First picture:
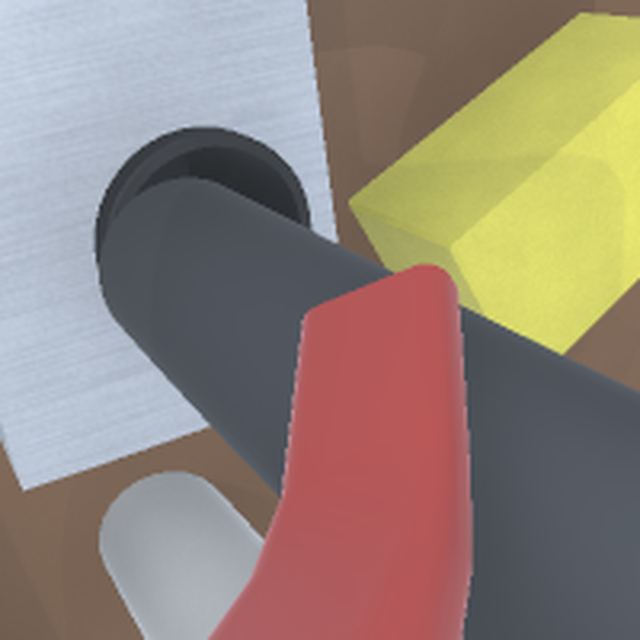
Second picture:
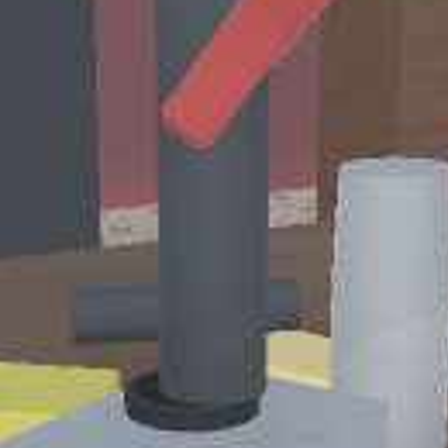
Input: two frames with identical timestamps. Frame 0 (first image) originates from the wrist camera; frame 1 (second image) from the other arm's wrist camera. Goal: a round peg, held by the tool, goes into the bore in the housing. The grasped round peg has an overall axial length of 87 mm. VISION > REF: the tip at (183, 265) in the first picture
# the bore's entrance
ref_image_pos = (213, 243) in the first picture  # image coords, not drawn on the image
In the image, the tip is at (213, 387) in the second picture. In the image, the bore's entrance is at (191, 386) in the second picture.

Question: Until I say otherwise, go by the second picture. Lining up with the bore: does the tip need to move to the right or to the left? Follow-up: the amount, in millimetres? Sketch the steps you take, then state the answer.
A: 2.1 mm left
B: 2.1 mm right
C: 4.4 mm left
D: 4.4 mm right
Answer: Tip at (213, 387), bore at (191, 386)
Gap along the axis ≈ 0.1 mm
Pushed straight in, it lands at (213, 388)
Its miss has a component of 21.4 px to the right
Scale that way ≈ 4.81 px/mm
Offset = 21.4 / 4.81 = 4.4 mm
So: C
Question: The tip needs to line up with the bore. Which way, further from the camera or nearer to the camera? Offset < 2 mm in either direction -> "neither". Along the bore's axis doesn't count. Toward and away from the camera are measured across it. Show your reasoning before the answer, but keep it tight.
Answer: The second picture: tip at (213, 387), bore at (191, 386)
The first picture: tip at (183, 265), bore at (213, 243)
Let g be the gap along the axis, d the offset away from the second picture's camera, and s the offset to the right in the second picture
s ≈ 4.5 mm
In the second picture it looks -0.3 mm out along the axis: 0.95 g + 0.32 d = -0.3
In the first picture it looks -1.6 mm out along the axis: 0.44 g + 0.89 d - 0.12 s = -1.6
Solving: g = 0.1 mm, d = -1.2 mm
So: neither
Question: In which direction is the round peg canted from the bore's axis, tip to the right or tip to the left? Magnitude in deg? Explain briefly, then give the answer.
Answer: Tip at (213, 387)
50 mm back along its center line: (212, 146)
If it were straight, that would be at (212, 146)
The difference has a component of 0.0 px to the left
At about 5.12 px/mm, that's 0.0 / 5.12 = 0.0 mm
Its back end leans asin(0.0 / 50) = 0° that way
So: 0 degrees
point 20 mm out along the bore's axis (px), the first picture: (281, 288)
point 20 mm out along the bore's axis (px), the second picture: (191, 293)
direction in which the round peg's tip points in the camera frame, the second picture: [0.03, 0.95, 0.32]
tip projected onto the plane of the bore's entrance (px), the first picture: (183, 264)
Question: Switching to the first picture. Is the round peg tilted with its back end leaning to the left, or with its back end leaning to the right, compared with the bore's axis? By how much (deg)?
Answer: 0 degrees
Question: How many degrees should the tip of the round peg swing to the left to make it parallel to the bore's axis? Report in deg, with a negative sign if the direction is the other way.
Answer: 0
